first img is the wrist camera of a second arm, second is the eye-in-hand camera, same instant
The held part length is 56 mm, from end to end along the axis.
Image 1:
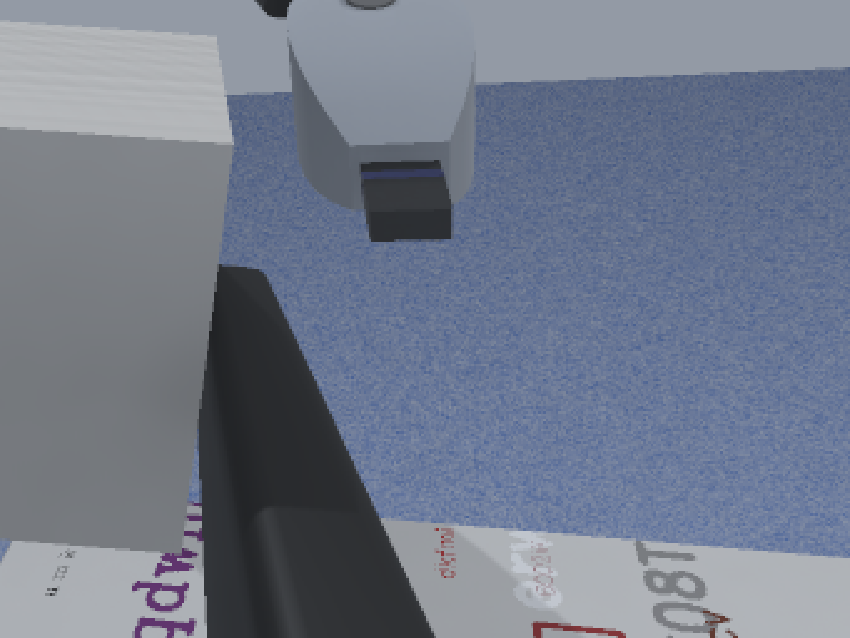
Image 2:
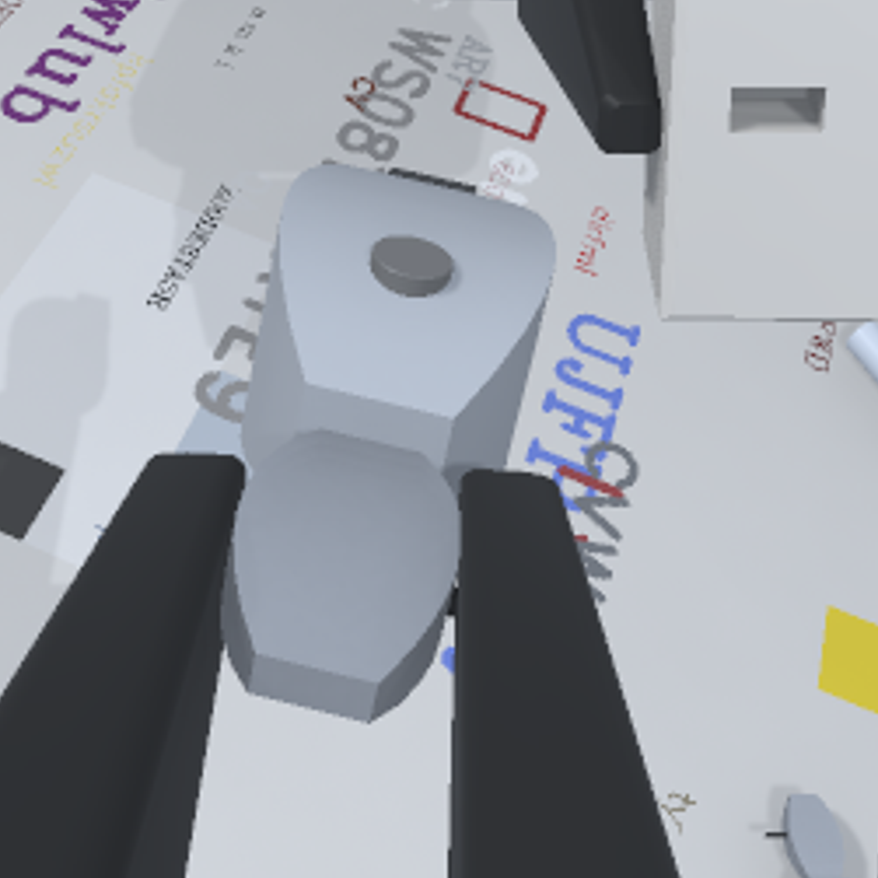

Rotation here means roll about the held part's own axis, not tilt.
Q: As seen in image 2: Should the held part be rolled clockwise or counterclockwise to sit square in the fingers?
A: counterclockwise
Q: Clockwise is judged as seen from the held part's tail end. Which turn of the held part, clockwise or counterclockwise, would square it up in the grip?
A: counterclockwise
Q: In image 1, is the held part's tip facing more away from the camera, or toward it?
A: toward
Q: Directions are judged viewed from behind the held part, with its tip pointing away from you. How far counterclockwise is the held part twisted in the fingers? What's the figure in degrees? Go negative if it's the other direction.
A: -9
